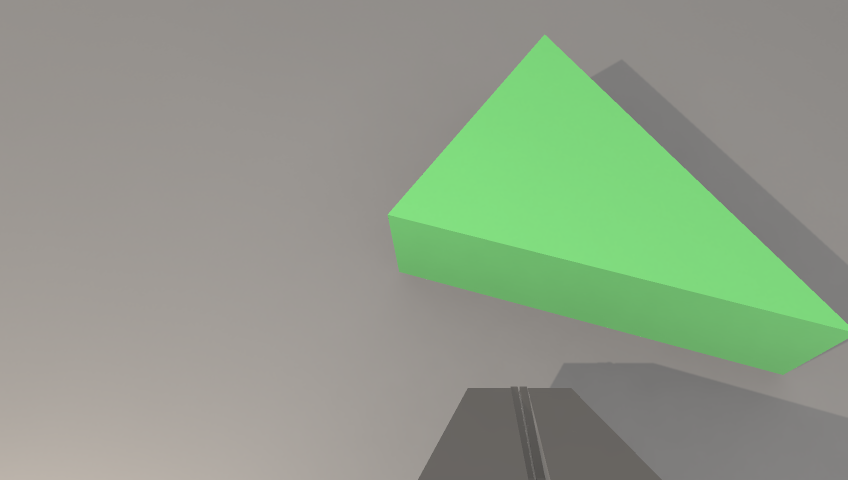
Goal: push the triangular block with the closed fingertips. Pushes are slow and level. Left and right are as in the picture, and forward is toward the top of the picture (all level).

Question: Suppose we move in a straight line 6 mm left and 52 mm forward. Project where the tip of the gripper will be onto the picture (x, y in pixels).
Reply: [471, 158]

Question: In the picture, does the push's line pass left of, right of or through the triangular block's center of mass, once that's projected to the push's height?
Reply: Left of it

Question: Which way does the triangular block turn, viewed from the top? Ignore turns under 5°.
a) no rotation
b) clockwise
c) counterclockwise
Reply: b
